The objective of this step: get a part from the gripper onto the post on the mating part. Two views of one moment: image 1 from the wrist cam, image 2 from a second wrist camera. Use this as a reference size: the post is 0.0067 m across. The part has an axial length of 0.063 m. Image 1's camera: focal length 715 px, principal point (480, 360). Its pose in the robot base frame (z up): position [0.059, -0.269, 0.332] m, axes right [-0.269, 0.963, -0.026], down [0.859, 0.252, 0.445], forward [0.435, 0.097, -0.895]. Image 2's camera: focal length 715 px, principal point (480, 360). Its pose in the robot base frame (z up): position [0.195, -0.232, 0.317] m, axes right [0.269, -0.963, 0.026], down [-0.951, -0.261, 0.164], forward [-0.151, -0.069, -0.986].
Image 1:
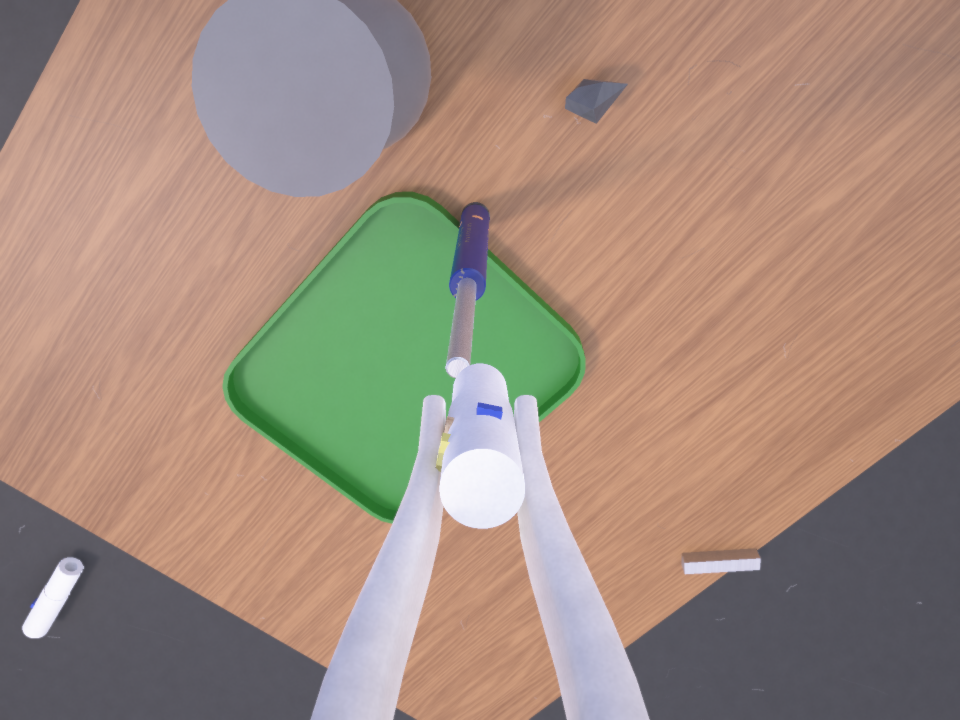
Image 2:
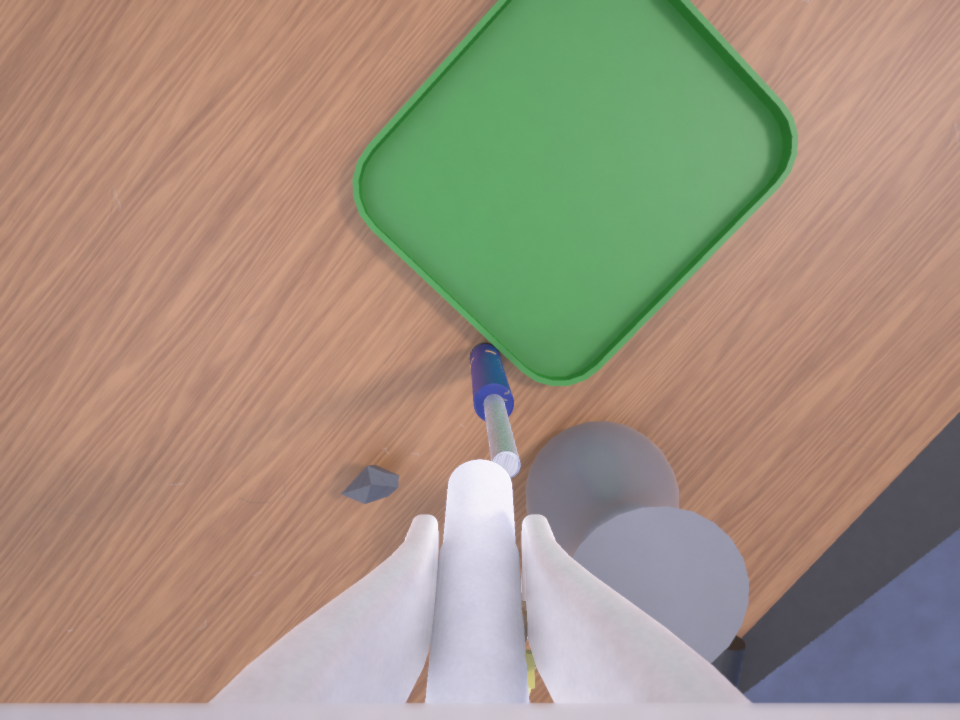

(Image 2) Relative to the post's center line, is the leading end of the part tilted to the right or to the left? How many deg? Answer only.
right, 4 deg
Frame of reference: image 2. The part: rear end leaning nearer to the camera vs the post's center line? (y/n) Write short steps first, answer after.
Leading end at (480, 486)
50 mm back along its center line: (477, 668)
If it were straight, that would be at (488, 602)
The difference has a component of 67.9 px further from the camera
At about 6.24 px/mm, that's 67.9 / 6.24 = 10.9 mm
Its rear end leans asin(10.9 / 50) = 13° that way, so its leading end points nearer to the camera
Final answer: no
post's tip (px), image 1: (457, 368)
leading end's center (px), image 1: (479, 389)
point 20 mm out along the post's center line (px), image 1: (453, 405)
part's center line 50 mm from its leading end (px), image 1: (481, 461)
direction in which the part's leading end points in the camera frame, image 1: [-0.01, -0.23, 0.97]
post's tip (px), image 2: (506, 465)
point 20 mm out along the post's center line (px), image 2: (512, 496)
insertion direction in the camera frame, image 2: [-0.03, -0.16, 0.99]
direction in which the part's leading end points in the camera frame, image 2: [0.01, -0.38, 0.92]
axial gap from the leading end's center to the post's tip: 12.5 mm
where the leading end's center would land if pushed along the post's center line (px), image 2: (478, 468)
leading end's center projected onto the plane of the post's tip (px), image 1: (481, 367)
